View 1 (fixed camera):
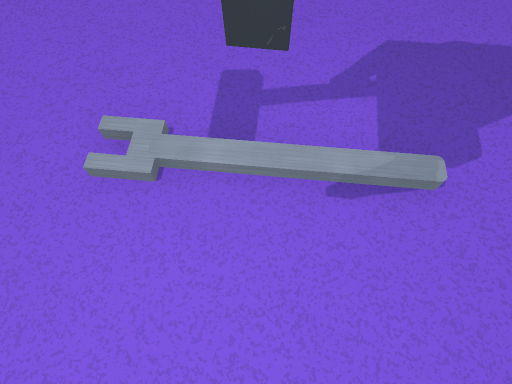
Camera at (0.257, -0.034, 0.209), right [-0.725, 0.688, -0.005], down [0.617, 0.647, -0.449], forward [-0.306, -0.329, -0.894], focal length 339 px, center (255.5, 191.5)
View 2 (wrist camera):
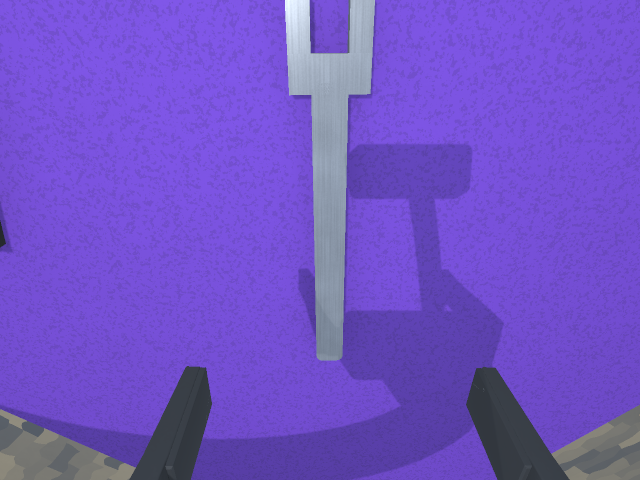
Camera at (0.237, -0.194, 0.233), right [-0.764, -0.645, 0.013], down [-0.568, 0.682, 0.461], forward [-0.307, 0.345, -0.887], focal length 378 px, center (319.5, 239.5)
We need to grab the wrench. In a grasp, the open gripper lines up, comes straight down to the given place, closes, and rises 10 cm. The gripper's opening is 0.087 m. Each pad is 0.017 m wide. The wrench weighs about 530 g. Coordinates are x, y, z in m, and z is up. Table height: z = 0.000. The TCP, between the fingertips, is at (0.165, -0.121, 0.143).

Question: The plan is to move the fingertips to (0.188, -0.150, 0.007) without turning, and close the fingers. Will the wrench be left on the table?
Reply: No

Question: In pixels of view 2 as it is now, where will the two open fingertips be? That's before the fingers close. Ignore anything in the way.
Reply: (259, 162) and (402, 164)
